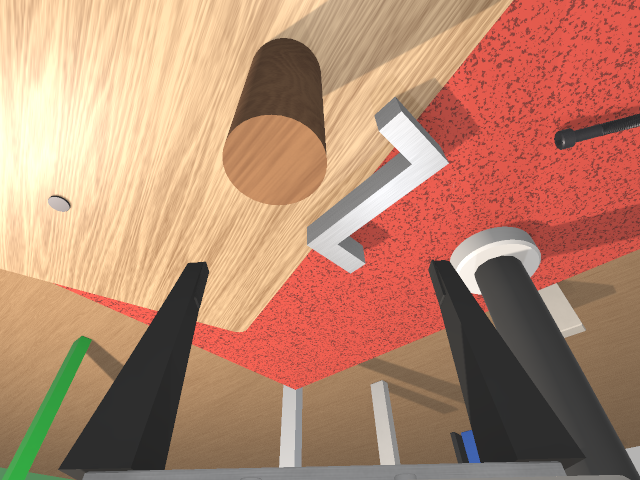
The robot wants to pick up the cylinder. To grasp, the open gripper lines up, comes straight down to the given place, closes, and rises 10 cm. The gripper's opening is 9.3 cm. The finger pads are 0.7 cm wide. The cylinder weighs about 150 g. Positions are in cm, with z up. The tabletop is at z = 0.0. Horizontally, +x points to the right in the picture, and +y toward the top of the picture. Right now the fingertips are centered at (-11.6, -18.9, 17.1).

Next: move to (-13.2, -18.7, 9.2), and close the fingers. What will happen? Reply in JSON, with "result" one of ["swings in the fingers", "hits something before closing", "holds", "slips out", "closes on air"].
{"result": "holds"}

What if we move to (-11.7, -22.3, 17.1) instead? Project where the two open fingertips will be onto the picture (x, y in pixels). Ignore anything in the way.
(221, 313) and (412, 311)

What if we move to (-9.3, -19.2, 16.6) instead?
(265, 261) and (478, 259)

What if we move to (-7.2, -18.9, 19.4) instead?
(313, 311) and (558, 308)

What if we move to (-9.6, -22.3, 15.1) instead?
(268, 280) and (444, 279)

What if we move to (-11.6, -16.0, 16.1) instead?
(196, 193) and (439, 193)

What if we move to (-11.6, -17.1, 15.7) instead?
(204, 210) and (431, 209)

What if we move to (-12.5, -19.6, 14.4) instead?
(202, 234) and (394, 232)
